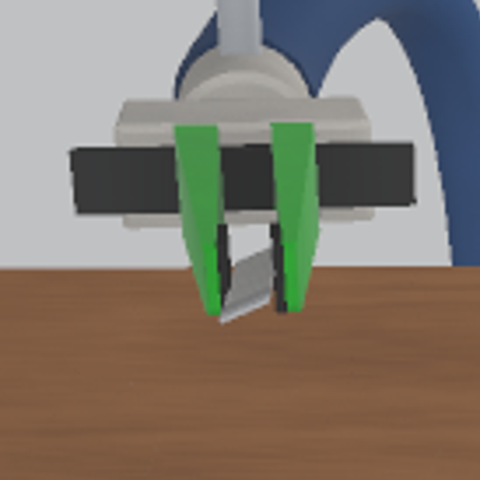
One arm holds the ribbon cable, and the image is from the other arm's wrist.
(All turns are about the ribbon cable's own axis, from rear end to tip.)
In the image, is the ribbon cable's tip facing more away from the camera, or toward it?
Toward
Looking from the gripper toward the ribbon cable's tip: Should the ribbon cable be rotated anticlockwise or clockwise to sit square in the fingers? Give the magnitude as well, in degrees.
23° anticlockwise
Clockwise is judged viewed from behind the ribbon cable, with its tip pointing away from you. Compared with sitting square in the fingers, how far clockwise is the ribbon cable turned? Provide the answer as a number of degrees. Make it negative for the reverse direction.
23
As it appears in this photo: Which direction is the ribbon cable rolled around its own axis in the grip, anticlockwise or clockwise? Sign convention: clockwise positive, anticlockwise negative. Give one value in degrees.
-23
